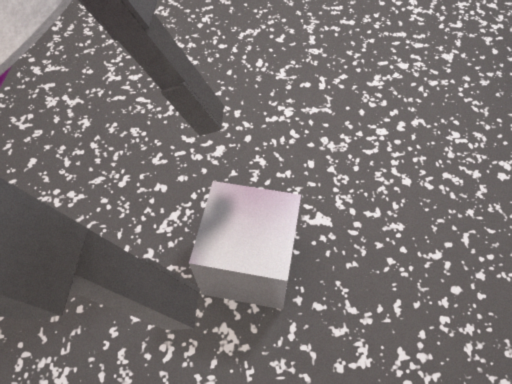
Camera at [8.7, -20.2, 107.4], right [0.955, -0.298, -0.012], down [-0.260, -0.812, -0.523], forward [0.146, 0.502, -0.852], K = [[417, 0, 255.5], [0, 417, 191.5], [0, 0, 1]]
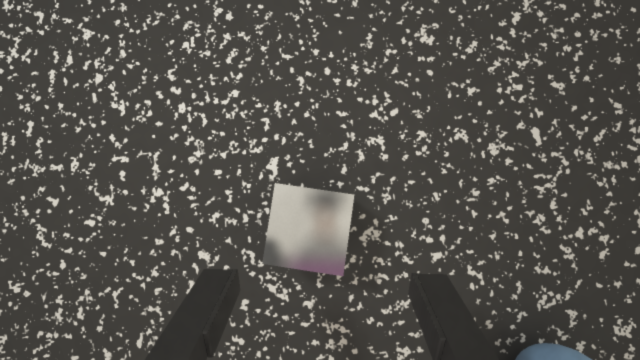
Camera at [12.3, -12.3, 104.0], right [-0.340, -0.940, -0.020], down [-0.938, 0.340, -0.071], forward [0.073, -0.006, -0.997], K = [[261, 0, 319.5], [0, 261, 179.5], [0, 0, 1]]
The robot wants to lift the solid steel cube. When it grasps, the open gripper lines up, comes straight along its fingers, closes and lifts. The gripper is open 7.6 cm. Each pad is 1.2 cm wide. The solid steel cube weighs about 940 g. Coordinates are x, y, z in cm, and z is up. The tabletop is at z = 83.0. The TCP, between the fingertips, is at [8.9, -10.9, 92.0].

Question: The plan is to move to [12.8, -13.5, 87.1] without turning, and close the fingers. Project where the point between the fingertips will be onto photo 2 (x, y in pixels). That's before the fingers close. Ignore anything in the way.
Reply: [340, 184]

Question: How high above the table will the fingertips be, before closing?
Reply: 4.1 cm

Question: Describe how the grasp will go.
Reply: A finger hits the solid steel cube on the way in.

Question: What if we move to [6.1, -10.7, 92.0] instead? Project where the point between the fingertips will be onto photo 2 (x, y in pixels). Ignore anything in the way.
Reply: [339, 344]

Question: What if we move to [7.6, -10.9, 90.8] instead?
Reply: [331, 298]

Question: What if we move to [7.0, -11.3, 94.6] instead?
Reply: [352, 355]

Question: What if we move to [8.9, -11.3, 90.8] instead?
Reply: [330, 271]
